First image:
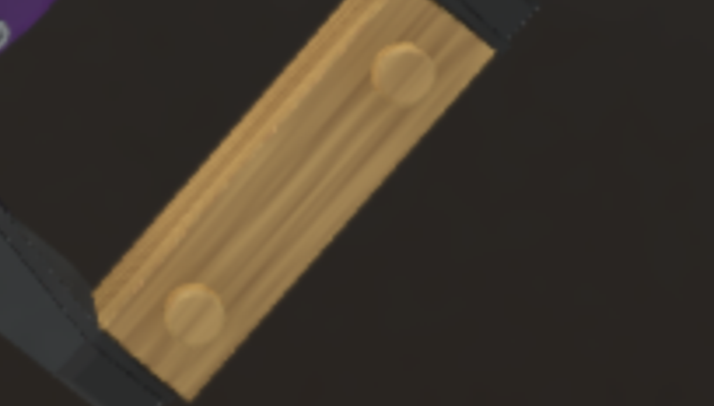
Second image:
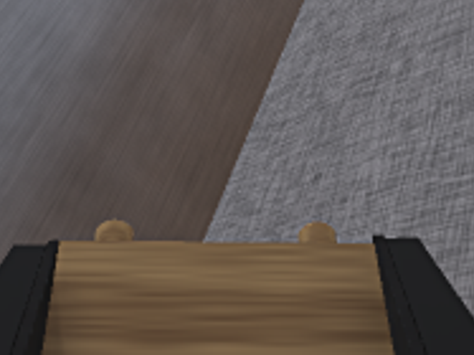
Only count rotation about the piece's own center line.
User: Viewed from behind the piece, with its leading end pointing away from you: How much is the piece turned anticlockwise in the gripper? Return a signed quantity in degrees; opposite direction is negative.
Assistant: -3
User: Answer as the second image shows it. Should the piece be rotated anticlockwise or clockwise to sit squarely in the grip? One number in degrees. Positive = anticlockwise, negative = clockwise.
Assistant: +3
